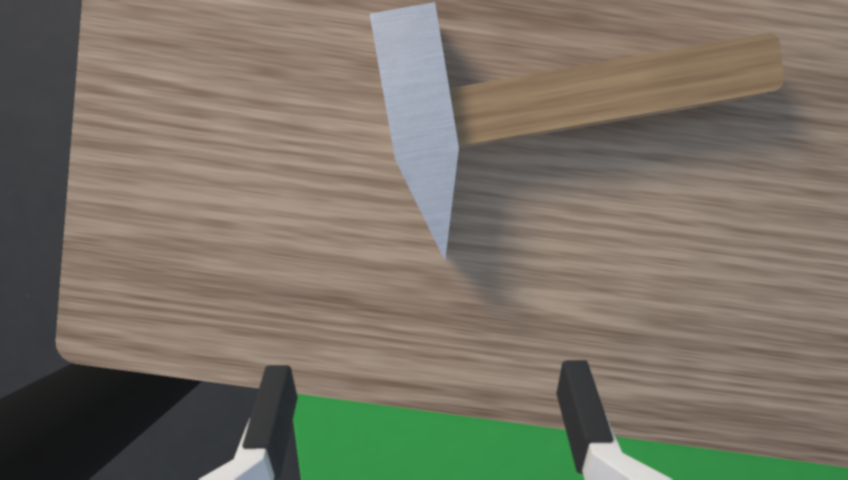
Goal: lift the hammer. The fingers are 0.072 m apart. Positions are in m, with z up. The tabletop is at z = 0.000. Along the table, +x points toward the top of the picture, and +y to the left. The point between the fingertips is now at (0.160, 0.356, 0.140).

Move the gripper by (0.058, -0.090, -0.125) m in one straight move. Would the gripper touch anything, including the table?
No

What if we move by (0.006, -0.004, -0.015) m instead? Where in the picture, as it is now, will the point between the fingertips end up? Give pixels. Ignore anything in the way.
(441, 341)

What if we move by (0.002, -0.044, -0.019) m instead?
(569, 352)

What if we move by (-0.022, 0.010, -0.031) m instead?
(396, 412)

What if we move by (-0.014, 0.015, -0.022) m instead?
(378, 399)

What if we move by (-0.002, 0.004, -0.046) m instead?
(415, 339)

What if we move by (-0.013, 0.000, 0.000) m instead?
(426, 427)
